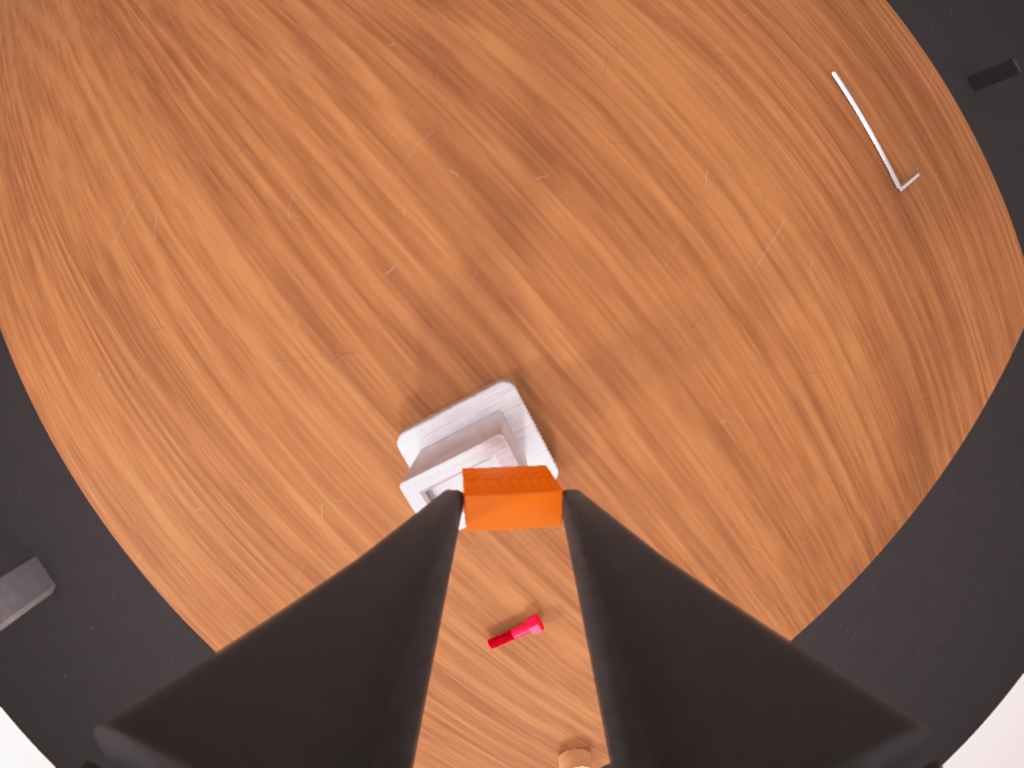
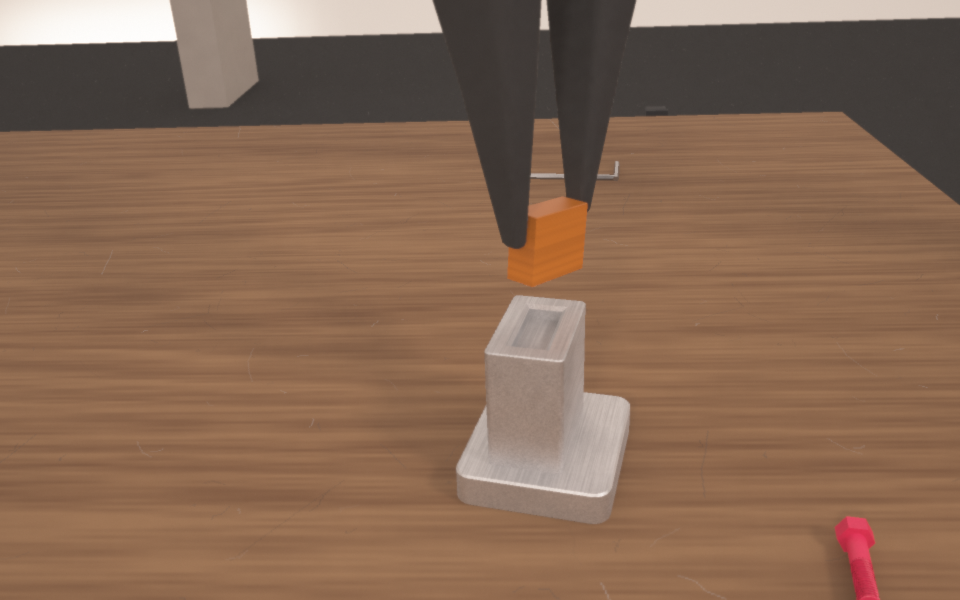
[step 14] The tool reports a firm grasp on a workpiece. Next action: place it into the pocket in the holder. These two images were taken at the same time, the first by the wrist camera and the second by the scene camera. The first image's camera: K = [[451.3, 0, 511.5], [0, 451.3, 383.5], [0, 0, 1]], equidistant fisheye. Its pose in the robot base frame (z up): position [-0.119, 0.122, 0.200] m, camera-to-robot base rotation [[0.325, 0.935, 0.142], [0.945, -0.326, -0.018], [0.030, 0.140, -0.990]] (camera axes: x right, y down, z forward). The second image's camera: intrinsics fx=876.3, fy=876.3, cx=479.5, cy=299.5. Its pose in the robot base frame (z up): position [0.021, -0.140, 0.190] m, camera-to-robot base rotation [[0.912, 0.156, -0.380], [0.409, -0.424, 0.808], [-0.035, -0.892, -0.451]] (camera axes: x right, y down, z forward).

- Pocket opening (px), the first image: (465, 490)
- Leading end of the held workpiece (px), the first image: (504, 482)
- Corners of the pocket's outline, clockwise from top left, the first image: (424, 493), (492, 459), (508, 487), (440, 519)
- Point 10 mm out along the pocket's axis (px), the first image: (463, 501)
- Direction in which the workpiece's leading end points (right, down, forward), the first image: [-0.13, -0.13, 0.98]
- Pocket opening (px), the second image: (537, 325)
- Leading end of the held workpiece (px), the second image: (545, 273)
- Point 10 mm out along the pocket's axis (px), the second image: (537, 297)
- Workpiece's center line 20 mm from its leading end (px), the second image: (549, 215)
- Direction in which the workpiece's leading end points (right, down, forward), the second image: [-0.03, 0.93, 0.38]
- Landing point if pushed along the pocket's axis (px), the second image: (545, 304)
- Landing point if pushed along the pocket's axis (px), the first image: (503, 470)

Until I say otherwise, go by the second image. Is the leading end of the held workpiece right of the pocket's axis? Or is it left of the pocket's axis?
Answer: Right

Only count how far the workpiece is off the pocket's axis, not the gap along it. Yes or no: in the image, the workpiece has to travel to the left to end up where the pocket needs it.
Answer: Yes

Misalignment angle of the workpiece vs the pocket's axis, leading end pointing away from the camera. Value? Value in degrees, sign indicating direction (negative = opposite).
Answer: -5

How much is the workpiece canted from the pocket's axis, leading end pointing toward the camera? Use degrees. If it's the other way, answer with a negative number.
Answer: 5

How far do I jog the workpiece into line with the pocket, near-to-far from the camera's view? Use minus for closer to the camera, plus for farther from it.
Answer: -14.8 mm

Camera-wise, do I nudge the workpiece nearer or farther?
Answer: nearer

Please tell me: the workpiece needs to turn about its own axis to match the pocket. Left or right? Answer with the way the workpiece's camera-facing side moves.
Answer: Right

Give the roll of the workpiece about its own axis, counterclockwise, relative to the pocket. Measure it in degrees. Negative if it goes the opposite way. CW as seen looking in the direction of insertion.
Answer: -27
